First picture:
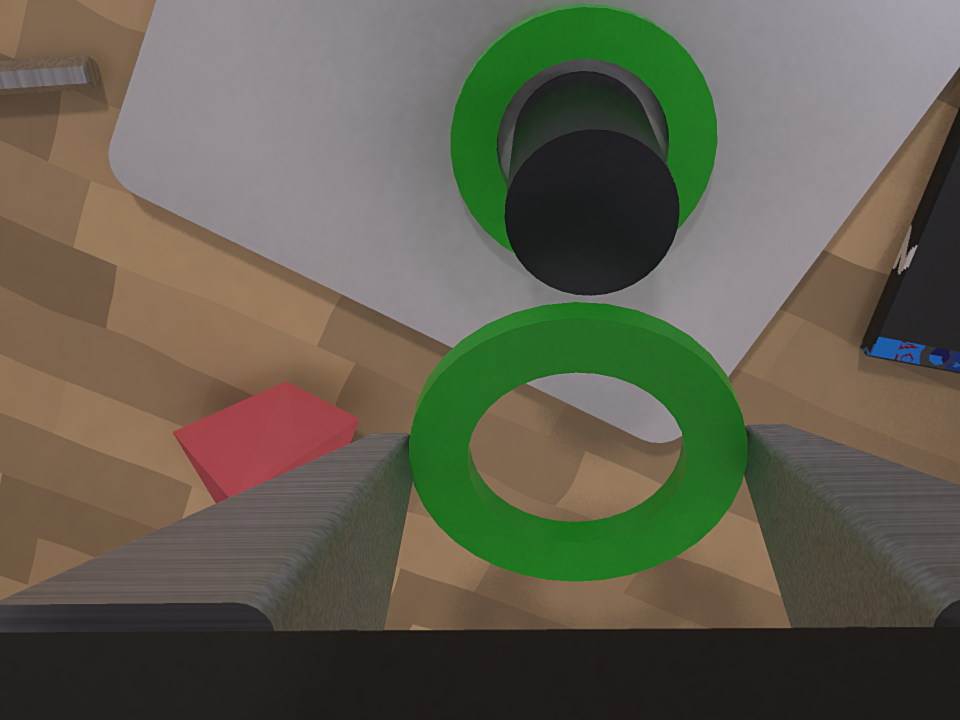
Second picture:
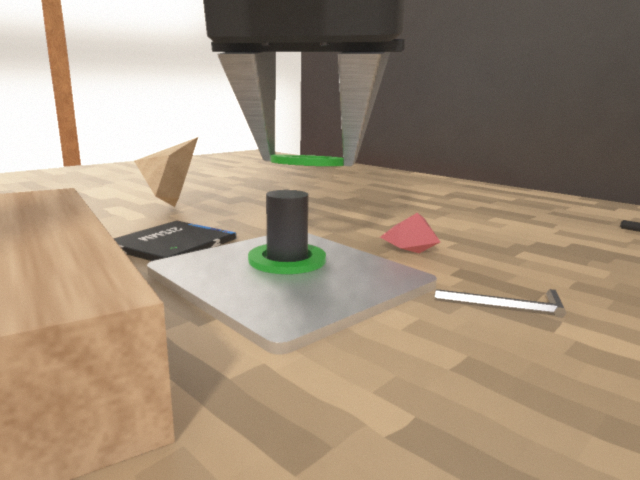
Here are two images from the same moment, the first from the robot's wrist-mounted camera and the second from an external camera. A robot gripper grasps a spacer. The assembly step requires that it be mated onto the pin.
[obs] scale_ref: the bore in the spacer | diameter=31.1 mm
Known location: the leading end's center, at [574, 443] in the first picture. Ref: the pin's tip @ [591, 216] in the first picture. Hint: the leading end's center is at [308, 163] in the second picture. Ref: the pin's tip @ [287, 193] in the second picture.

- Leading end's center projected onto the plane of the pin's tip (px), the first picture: [572, 395]
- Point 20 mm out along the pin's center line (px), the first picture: [598, 268]
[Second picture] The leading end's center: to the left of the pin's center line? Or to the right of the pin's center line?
Right
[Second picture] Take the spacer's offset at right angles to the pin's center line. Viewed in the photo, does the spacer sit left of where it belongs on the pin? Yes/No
No
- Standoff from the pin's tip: 14.0 mm
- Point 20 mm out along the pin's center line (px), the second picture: [287, 160]
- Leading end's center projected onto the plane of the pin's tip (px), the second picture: [307, 185]
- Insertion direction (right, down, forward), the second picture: [-0.02, 0.96, 0.30]
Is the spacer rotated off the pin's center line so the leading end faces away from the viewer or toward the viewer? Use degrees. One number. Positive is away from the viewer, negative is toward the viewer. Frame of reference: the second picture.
-5
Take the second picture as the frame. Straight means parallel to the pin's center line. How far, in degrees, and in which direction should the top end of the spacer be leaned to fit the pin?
2° to the left
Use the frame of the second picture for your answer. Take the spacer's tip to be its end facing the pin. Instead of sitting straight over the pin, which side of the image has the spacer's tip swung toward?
Left
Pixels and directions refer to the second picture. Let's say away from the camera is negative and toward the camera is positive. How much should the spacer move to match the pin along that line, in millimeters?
+27.3 mm
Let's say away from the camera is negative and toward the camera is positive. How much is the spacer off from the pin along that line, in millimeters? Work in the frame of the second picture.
-27.3 mm
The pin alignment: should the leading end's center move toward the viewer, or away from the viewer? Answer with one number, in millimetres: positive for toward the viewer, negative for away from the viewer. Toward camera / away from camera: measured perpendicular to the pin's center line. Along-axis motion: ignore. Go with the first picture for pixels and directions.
29.7
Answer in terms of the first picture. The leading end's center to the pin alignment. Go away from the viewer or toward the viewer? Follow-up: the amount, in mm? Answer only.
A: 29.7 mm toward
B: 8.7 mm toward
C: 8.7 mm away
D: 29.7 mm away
A
